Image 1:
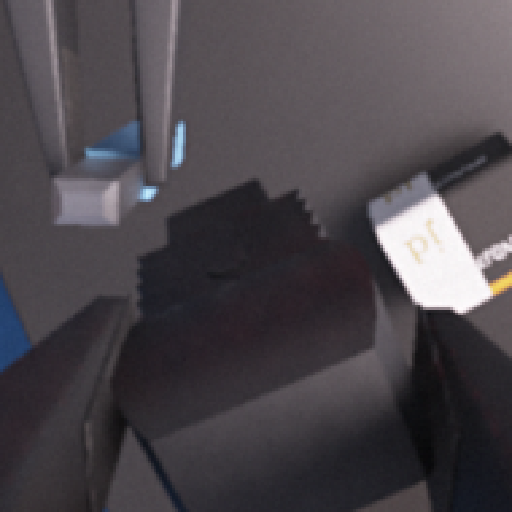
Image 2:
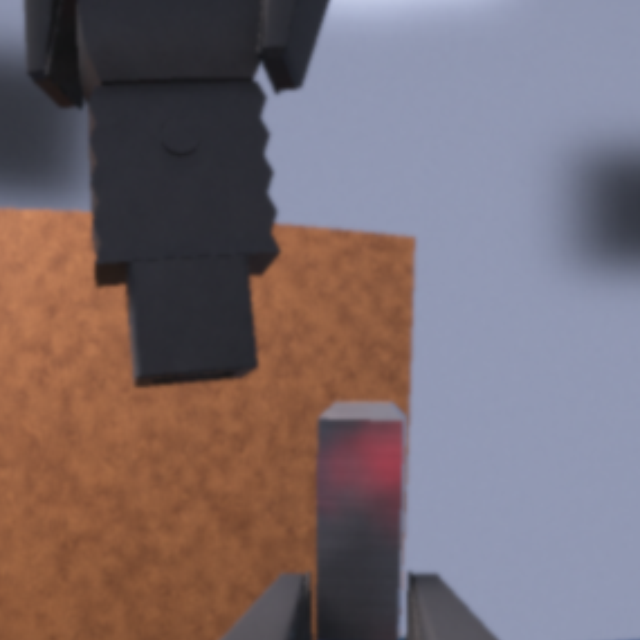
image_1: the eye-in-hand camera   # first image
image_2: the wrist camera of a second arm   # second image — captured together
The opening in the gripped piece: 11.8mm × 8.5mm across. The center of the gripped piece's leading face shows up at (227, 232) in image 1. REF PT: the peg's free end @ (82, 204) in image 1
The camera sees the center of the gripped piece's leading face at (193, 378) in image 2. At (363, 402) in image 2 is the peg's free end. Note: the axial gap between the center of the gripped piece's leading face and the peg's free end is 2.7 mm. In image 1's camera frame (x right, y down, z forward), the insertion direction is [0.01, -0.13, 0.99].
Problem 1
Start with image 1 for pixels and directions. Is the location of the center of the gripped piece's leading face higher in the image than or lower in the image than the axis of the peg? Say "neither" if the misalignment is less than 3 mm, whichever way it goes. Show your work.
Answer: Leading end at (227, 232), peg at (82, 204)
Gap along the axis ≈ 2.7 mm
Pushed straight on, it lands at (228, 229)
Its miss has a component of 24.5 px toward the bottom of the picture
Scale that way ≈ 5.92 px/mm
Offset = 24.5 / 5.92 = 4.1 mm
Answer: lower
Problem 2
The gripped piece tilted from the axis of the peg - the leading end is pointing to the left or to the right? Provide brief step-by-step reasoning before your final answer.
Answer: Leading end at (227, 232)
50 mm back along its center line: (264, 363)
If it were straight, that would be at (203, 321)
The difference has a component of 60.7 px to the right
At about 8.8 px/mm, that's 60.7 / 8.8 = 6.9 mm
Its back end leans asin(6.9 / 50) = 8° that way, so its leading end points to the left
Answer: left
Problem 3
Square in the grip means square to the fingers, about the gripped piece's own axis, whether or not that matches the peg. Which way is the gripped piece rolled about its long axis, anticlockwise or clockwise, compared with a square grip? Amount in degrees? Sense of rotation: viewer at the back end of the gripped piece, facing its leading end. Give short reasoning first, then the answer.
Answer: Across its leading end, its midline runs from (180, 253) to (275, 212)
Square in the fingers, that would run from (176, 233) to (278, 232)
So it's rolled about 24° anticlockwise
Answer: anticlockwise, 24 degrees
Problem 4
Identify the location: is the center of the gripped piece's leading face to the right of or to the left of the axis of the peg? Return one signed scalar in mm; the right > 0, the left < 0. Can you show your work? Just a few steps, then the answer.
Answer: Leading end at (227, 232), peg at (82, 204)
Gap along the axis ≈ 2.7 mm
Pushed straight on, it lands at (228, 229)
Its miss has a component of 146.1 px to the right
Scale that way ≈ 5.96 px/mm
Offset = 146.1 / 5.96 = 24.5 mm
Answer: 24.5
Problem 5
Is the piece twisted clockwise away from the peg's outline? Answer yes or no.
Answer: No
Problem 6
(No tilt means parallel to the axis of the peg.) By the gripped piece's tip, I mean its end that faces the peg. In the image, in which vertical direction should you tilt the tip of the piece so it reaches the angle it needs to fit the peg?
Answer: Down
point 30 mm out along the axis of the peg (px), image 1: (38, 241)
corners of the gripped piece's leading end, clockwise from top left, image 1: (163, 217), (259, 175), (290, 247), (197, 287)
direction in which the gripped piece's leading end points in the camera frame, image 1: [-0.12, -0.23, 0.97]
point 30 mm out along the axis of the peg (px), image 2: (367, 177)
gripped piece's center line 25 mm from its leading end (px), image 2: (179, 209)
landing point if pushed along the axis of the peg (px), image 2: (193, 397)
